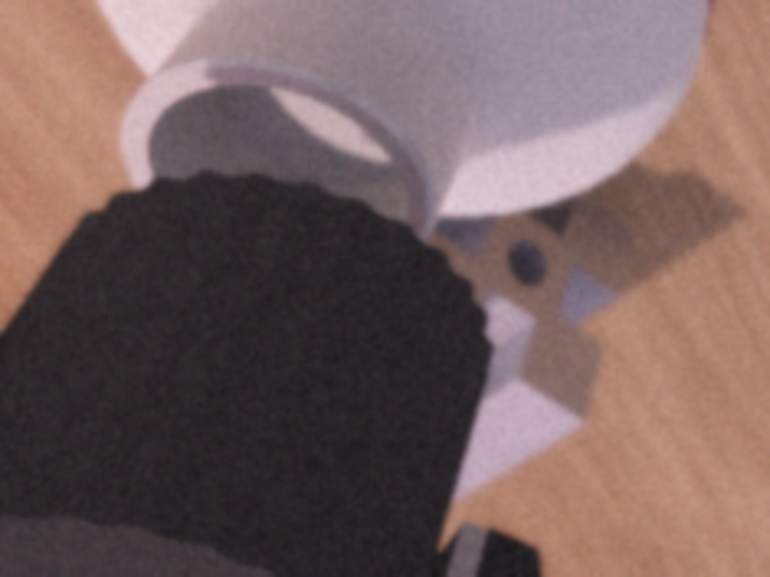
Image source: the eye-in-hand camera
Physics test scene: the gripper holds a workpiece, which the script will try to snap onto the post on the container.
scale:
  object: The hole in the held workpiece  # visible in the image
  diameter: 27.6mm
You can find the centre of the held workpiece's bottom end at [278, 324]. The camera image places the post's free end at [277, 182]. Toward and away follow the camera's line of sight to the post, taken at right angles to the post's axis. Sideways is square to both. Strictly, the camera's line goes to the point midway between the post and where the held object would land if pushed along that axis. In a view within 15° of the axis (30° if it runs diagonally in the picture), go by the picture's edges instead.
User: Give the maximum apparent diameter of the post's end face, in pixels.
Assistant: 315 px
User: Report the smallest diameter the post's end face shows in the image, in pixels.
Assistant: 200 px
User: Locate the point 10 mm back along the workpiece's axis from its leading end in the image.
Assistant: [220, 448]
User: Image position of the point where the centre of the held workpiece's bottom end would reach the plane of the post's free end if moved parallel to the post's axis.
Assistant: [338, 211]
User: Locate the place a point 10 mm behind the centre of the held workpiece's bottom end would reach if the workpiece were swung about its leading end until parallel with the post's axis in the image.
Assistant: [212, 447]
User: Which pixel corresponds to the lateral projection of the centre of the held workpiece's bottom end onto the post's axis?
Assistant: [210, 293]
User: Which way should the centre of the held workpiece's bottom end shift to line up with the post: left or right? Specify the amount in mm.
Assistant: left, 6 mm
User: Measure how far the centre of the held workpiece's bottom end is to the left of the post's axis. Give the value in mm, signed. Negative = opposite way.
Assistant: -6
